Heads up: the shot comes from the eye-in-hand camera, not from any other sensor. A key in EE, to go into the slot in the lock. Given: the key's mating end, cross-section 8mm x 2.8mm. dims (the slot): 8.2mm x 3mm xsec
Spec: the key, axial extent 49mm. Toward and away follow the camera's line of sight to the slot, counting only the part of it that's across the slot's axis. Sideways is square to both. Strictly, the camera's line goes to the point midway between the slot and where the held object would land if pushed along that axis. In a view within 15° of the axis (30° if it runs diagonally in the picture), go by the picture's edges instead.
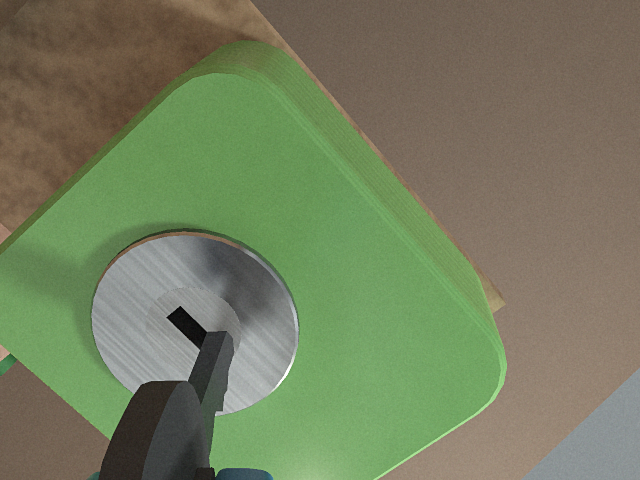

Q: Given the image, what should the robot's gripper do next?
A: Twist the key 38 deg anticlockwise, as seen from its back end. Shift the key 5 mm to the left. Then guide it straight in.
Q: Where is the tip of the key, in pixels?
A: (224, 345)
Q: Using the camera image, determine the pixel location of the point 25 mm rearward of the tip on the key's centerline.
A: (185, 457)
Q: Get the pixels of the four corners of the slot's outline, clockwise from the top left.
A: (166, 317), (180, 305), (220, 344), (205, 355)
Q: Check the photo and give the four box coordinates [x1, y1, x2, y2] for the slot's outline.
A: [166, 305, 220, 355]
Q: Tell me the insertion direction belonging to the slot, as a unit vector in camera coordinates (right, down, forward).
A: [0.05, -0.38, 0.92]
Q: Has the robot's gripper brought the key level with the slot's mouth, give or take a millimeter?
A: Yes
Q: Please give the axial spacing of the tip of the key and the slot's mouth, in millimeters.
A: 0 mm
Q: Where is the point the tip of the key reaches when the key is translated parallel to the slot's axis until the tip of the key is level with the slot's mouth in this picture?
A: (224, 344)
